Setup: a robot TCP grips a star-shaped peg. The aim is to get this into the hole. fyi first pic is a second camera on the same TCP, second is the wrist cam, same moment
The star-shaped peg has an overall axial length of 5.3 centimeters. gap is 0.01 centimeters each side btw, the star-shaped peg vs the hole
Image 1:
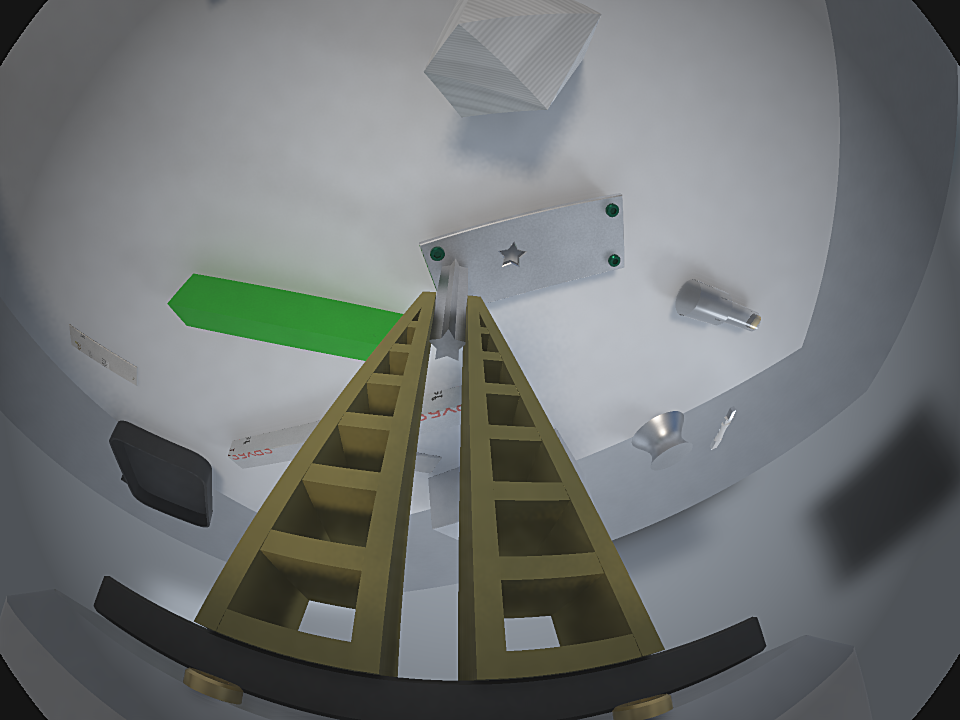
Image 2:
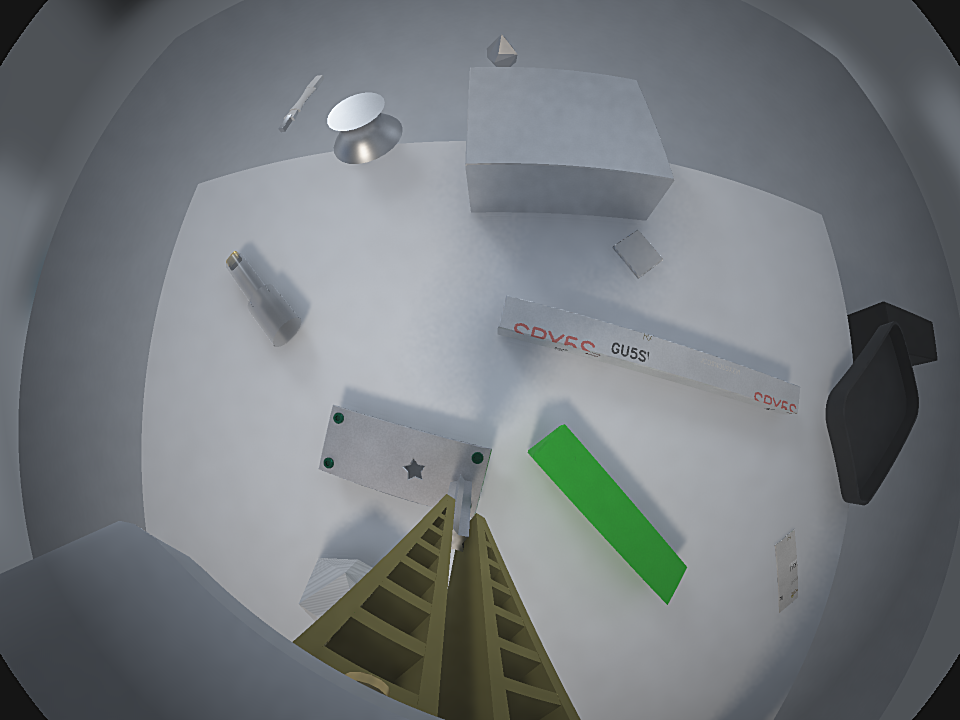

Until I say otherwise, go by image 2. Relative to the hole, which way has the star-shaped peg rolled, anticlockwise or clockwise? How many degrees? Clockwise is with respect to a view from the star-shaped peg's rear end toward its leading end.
2° clockwise
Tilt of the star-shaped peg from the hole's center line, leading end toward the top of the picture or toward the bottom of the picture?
up
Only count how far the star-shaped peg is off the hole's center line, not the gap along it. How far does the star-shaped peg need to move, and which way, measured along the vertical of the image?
6 mm toward the top
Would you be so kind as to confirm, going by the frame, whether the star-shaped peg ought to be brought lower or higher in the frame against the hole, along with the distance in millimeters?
Higher, 6 mm
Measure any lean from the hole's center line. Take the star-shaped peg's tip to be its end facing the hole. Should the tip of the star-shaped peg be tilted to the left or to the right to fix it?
The tip should be tilted to the right.
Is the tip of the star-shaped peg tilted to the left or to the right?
The tip is tilted to the left.
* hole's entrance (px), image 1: [512, 255]
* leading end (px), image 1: [454, 271]
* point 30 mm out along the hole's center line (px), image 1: [532, 296]
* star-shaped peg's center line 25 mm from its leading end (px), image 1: [451, 299]
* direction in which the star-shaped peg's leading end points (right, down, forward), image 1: [-0.03, -0.58, 0.81]
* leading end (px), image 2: [461, 485]
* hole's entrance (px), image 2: [414, 470]
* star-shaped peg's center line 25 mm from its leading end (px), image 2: [458, 507]
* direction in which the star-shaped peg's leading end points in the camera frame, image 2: [0.00, 0.00, 1.00]
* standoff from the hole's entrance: 1 mm
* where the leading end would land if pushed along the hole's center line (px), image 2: [461, 484]
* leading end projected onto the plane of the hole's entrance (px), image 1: [454, 270]
